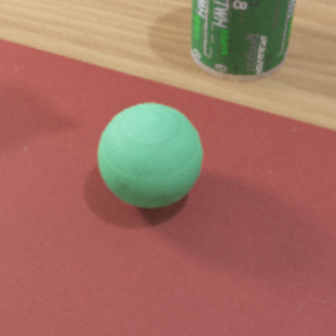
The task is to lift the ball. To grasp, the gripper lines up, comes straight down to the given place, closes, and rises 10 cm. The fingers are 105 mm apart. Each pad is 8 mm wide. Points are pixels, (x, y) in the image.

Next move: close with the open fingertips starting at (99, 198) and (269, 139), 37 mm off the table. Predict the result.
A finger catches its edge, and pushes it aside.
